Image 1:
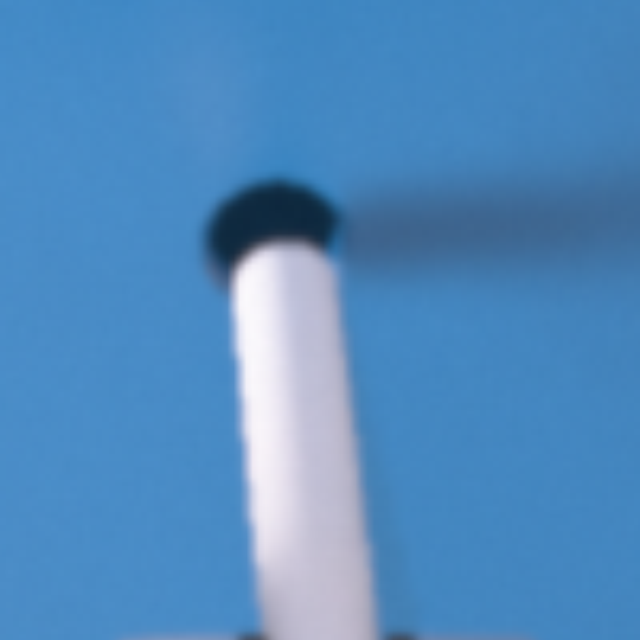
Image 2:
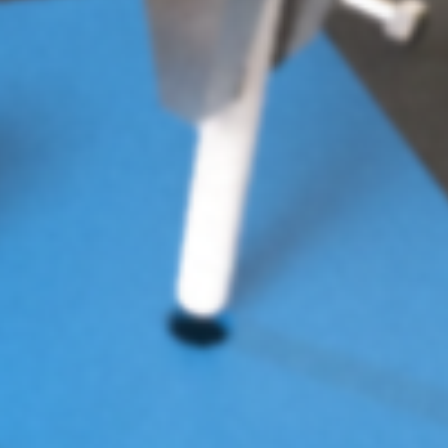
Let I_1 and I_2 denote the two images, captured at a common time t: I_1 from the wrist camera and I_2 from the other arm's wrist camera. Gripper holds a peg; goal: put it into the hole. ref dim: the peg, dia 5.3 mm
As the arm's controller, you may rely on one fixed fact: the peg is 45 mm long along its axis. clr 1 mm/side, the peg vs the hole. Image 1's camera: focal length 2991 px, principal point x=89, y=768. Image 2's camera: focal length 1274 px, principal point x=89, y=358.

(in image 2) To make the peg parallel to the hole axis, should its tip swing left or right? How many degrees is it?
Right, 1°

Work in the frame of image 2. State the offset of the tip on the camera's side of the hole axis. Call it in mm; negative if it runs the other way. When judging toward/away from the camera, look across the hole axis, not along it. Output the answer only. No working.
-0.1

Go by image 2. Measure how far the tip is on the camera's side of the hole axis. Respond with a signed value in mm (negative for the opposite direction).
-0.1

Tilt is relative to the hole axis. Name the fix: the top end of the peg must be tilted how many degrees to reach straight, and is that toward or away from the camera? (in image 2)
3 degrees away from the camera
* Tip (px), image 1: x=285, y=286
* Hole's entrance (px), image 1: x=276, y=244
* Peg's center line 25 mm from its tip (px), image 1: x=315, y=592
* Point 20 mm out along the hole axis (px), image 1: x=314, y=459
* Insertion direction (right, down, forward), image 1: [-0.05, -0.66, 0.75]
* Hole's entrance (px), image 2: x=200, y=322
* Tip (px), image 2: x=203, y=294
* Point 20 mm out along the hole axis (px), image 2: x=218, y=185
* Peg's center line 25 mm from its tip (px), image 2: x=231, y=118
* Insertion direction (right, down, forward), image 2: [-0.03, 0.69, 0.72]
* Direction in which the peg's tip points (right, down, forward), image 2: [-0.04, 0.65, 0.76]
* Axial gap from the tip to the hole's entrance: 4.4 mm
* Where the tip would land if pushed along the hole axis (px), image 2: x=200, y=322
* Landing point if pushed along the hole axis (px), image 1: x=278, y=243
